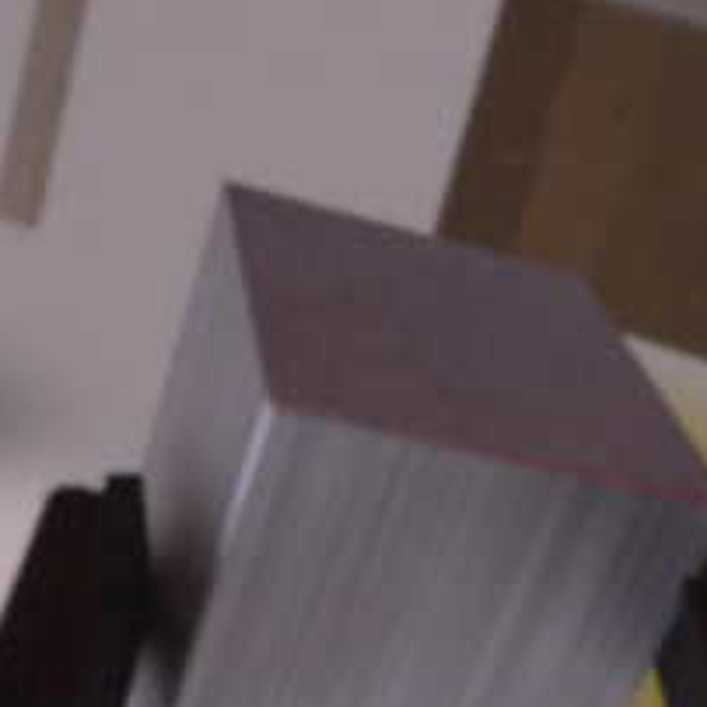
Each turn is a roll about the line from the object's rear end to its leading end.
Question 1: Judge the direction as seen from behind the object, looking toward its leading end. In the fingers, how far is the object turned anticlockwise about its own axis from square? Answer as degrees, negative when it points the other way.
-19
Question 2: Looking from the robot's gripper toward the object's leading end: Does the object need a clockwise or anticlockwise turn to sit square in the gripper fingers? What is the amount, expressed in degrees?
19 deg anticlockwise
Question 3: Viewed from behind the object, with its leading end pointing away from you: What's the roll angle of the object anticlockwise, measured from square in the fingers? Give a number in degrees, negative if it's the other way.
-19
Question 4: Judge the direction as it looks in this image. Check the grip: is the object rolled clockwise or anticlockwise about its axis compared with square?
Clockwise
